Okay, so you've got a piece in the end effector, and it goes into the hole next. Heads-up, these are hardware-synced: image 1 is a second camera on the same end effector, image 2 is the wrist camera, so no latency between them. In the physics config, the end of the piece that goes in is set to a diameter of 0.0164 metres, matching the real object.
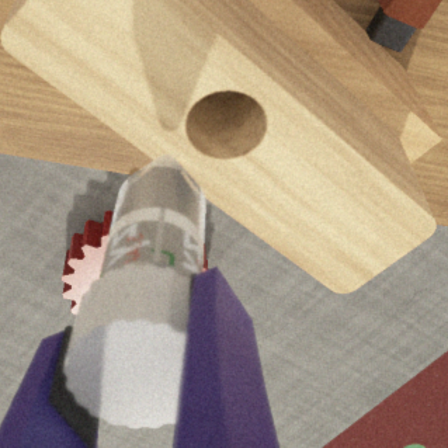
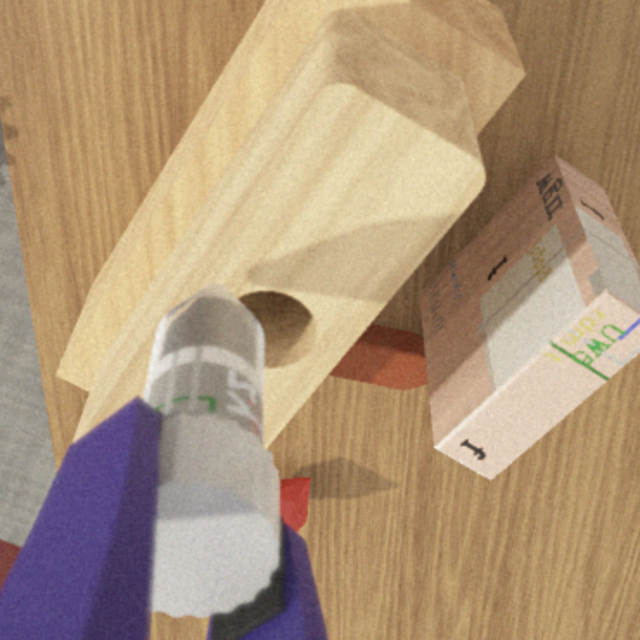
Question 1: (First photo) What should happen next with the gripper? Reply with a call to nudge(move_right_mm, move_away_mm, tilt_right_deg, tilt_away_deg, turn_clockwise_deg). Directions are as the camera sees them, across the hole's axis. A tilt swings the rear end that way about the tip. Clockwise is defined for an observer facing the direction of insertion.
nudge(12.4, -5.4, 3, 5, 0)
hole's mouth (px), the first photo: [226, 125]
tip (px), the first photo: [167, 163]
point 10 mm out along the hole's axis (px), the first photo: [229, 154]
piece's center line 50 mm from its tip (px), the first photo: [143, 340]
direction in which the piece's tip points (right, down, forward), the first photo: [0.02, -0.45, 0.89]
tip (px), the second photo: [215, 293]
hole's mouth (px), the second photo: [268, 330]
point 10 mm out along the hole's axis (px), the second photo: [263, 367]
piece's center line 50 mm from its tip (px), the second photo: [192, 508]
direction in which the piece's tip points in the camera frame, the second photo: [0.00, -0.44, 0.90]
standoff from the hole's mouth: 0.0046 m
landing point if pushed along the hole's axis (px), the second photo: [218, 278]
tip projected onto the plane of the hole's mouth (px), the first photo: [167, 150]
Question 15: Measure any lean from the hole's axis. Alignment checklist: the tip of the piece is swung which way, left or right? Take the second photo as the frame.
left
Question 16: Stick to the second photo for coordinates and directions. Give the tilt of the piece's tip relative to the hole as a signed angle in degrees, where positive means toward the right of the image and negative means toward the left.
-3°
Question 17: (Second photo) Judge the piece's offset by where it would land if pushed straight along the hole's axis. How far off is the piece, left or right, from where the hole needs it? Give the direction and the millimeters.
9.9 mm left
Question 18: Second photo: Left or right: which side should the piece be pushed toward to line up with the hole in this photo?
right
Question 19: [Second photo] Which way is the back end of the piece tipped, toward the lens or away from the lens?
Toward the lens
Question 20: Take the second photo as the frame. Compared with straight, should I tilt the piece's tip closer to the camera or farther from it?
Closer to the camera.
